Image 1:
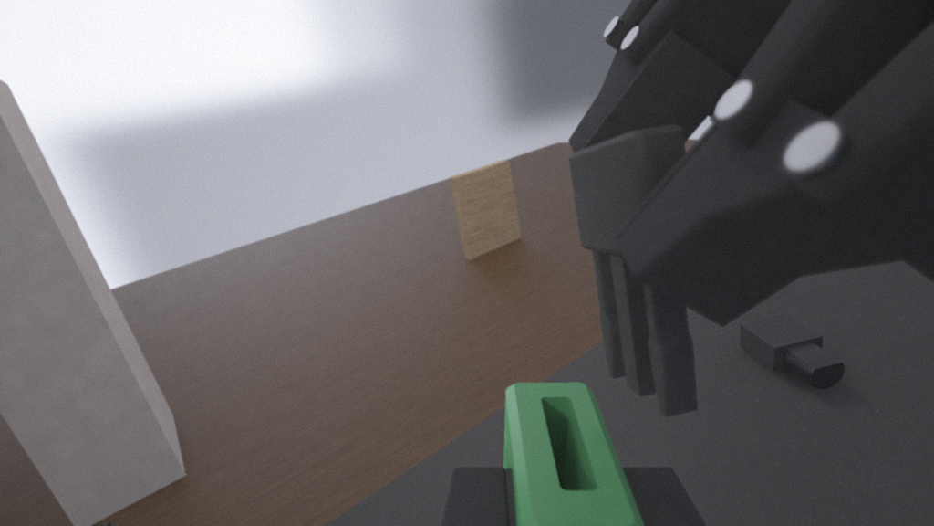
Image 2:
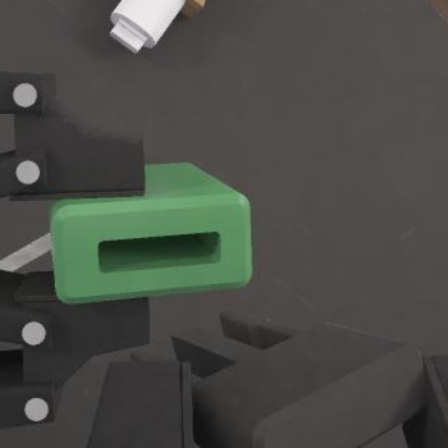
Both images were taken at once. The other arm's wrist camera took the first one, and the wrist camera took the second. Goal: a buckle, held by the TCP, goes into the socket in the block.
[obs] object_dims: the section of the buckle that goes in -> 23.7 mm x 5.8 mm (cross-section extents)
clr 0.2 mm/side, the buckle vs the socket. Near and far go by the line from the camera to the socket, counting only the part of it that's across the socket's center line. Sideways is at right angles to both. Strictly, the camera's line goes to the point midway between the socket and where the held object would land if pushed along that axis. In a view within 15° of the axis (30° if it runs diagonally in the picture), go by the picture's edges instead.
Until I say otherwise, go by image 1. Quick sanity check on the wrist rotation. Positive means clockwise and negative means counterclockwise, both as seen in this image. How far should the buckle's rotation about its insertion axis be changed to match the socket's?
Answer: 10°
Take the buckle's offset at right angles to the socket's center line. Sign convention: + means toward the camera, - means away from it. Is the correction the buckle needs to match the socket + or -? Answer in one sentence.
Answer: The correction is +.
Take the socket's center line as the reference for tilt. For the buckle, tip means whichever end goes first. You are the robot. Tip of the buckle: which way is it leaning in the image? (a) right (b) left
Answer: a
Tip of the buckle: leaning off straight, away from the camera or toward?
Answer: Toward
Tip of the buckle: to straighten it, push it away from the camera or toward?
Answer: Away
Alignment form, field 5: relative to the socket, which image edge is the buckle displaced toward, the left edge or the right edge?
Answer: Right edge
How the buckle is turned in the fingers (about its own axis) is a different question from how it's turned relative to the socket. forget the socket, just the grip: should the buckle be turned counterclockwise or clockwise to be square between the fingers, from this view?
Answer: clockwise
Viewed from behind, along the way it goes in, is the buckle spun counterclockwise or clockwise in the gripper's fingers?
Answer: counterclockwise
